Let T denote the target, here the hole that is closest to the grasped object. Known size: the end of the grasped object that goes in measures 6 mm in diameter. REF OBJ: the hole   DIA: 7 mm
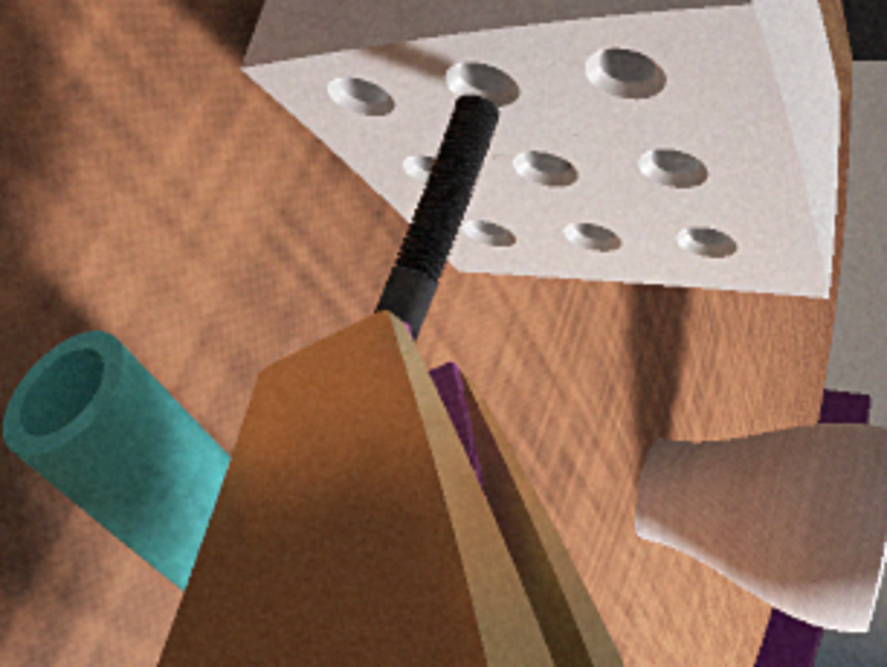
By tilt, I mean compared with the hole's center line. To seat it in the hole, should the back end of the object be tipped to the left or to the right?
right
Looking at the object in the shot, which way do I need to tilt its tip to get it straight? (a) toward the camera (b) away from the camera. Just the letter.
b
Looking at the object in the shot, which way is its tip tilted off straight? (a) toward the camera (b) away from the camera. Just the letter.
a
